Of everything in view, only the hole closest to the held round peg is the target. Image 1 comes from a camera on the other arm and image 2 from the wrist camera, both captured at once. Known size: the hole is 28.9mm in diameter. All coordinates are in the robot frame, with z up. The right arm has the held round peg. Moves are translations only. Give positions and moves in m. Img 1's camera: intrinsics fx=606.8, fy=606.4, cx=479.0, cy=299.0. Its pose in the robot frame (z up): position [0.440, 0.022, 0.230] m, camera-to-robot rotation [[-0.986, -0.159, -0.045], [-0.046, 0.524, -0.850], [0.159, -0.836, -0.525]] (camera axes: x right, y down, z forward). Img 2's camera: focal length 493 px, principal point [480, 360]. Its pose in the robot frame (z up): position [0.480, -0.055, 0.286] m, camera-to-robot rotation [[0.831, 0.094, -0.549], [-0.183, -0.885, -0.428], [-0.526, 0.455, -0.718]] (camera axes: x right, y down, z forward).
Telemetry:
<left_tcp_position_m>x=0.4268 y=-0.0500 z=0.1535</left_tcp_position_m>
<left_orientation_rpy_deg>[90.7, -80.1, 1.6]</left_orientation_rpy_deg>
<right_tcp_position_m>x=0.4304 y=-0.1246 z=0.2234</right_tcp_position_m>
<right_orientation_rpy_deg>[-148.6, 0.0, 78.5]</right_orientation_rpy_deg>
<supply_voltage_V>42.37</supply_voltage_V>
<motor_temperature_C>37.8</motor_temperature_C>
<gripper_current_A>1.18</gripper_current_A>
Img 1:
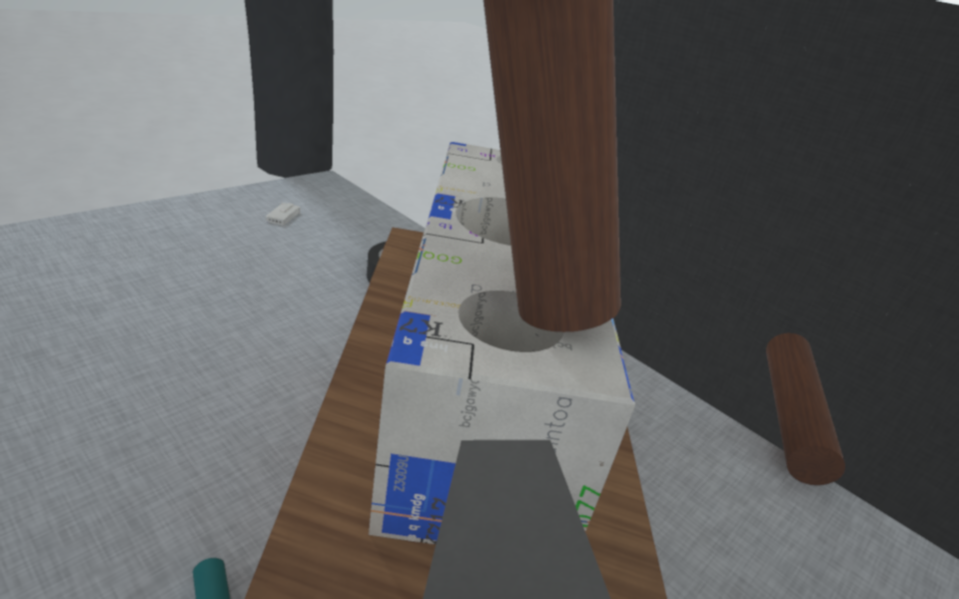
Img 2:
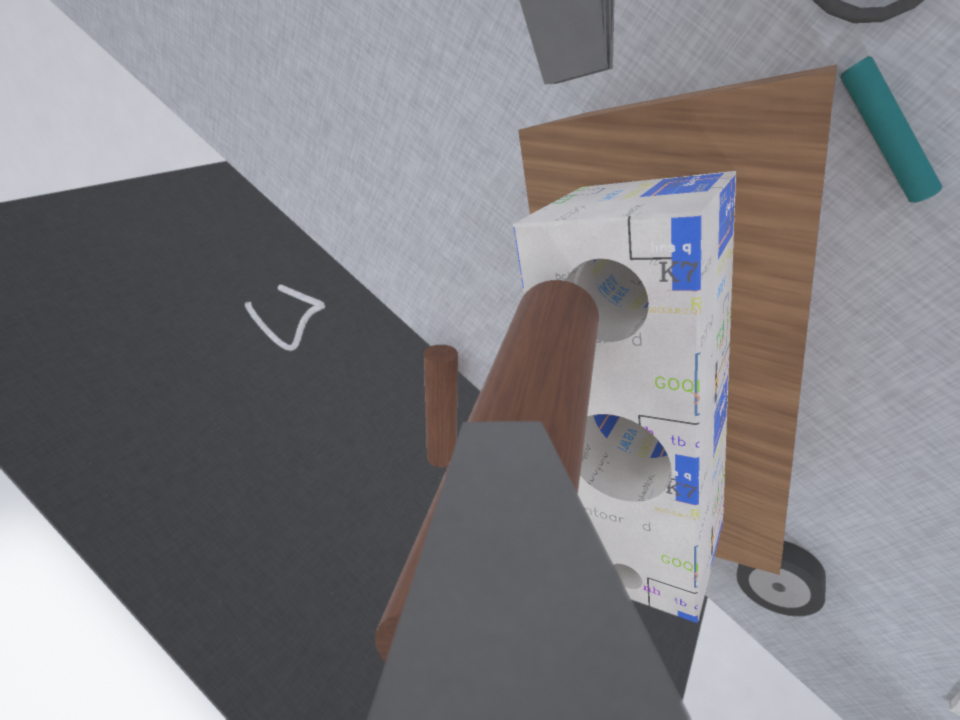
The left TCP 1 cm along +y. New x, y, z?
x=0.4268 y=-0.0400 z=0.1535

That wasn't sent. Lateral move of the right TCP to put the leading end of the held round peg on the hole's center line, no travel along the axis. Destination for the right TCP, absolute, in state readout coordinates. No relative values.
x=0.4455 y=-0.1200 z=0.2234
